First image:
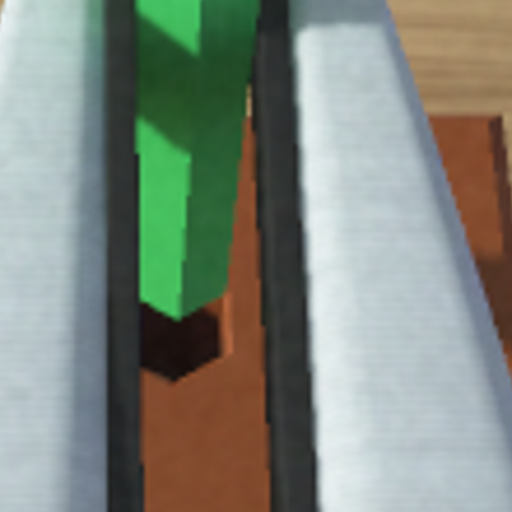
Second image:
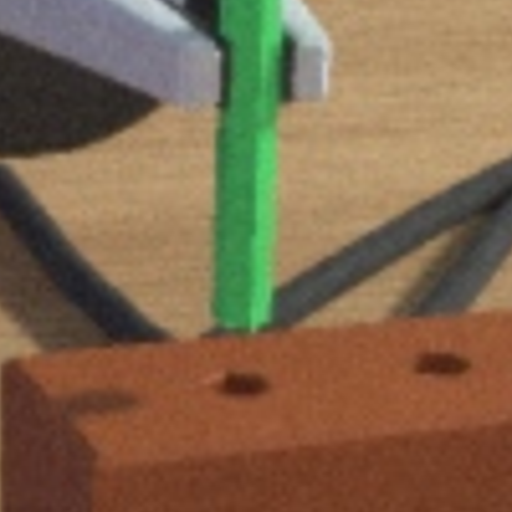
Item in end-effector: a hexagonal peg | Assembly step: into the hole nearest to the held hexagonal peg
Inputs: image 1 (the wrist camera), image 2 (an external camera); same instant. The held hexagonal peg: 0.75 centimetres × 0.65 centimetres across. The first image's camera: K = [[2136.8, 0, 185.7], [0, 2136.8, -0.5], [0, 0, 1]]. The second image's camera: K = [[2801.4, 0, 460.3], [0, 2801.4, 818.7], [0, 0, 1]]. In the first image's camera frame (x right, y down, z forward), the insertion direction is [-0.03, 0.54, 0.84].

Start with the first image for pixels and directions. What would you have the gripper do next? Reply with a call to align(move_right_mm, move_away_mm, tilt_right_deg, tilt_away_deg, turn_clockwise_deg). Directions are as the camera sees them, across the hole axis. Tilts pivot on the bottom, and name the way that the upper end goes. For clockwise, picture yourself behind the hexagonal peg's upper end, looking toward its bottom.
align(-0.1, 0.0, 0, 0, 0)
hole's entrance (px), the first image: (172, 323)
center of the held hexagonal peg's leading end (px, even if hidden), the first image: (177, 271)
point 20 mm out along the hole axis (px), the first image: (180, 192)
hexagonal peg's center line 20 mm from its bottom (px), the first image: (186, 126)
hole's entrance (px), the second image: (238, 384)
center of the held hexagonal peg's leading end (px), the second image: (239, 321)
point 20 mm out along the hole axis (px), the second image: (243, 233)
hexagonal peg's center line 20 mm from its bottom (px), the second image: (245, 166)
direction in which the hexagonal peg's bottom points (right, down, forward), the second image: [-0.07, 0.86, 0.50]
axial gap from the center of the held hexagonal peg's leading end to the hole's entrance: 8.6 mm
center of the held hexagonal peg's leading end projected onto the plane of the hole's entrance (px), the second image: (237, 384)
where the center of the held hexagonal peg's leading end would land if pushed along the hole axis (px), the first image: (173, 323)
